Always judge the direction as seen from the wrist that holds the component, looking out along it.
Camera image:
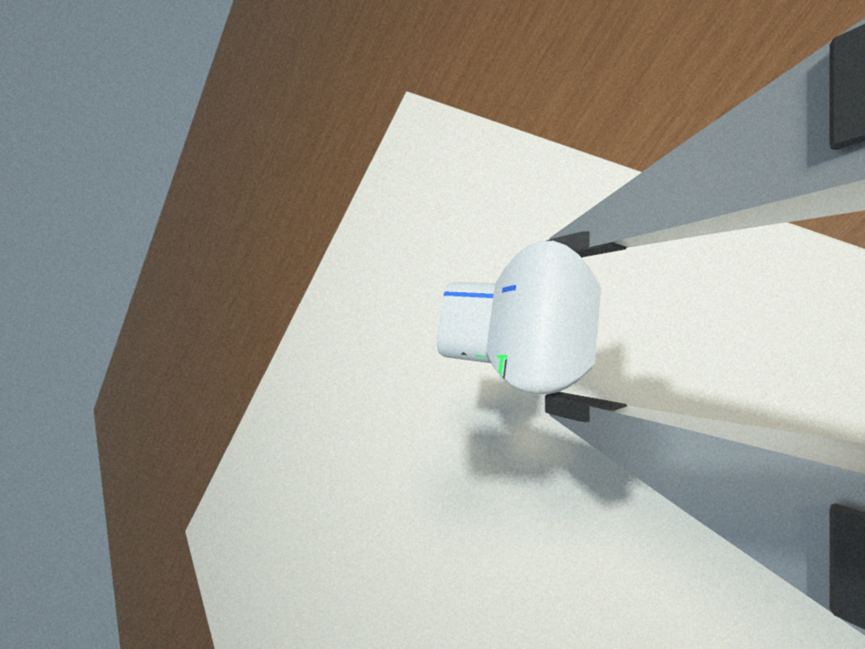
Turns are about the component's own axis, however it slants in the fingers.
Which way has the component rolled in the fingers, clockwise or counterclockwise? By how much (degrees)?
clockwise, 11°
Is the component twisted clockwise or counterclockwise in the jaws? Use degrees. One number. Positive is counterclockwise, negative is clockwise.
-11
